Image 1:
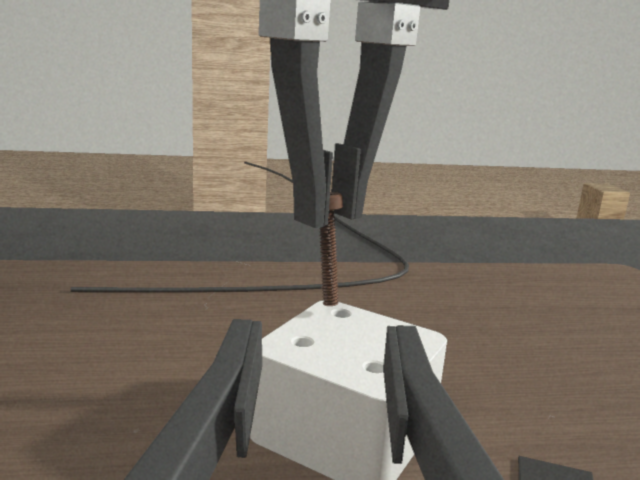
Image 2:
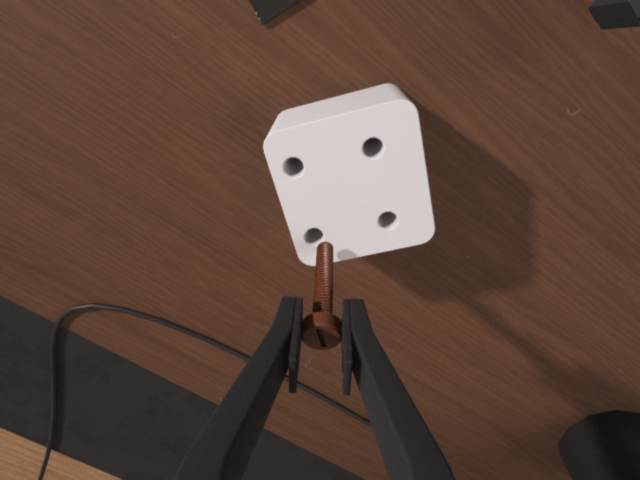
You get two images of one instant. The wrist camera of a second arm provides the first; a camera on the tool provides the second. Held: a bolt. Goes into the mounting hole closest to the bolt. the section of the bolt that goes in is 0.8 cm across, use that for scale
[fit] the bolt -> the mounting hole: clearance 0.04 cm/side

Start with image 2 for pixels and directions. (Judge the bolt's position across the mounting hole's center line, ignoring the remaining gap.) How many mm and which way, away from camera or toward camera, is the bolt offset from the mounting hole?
2 mm away from the camera.
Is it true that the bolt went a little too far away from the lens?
Yes
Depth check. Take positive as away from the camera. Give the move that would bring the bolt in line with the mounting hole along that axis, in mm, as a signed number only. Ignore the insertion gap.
-2
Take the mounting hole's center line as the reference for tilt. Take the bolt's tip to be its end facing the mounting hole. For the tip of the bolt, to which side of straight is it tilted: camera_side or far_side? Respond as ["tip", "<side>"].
["tip", "camera_side"]
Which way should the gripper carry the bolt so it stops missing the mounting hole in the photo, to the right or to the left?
It should carry it to the left.
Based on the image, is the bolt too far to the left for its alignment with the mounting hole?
No
